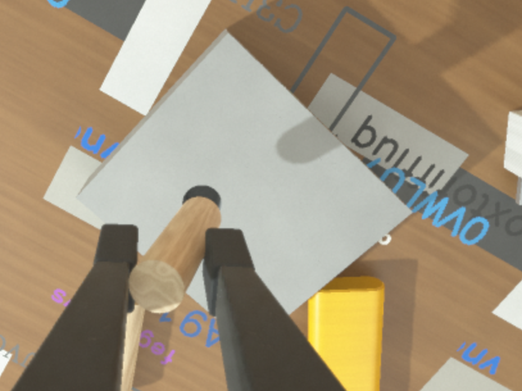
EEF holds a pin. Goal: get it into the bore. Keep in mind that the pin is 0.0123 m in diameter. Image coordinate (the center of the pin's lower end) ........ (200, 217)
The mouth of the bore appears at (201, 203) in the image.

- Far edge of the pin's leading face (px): (199, 237)
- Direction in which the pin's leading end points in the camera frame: [0.28, -0.28, 0.92]
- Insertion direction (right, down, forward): [0.10, -0.34, 0.94]
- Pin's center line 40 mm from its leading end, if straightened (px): (199, 282)
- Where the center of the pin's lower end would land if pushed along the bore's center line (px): (200, 193)
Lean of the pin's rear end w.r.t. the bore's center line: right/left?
Left
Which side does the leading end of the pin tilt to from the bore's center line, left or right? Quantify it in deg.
Right, 11°
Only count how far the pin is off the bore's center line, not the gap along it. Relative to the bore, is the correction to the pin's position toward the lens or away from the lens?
Away from the lens
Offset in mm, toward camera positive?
3.3 mm
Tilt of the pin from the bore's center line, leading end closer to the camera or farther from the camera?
Farther
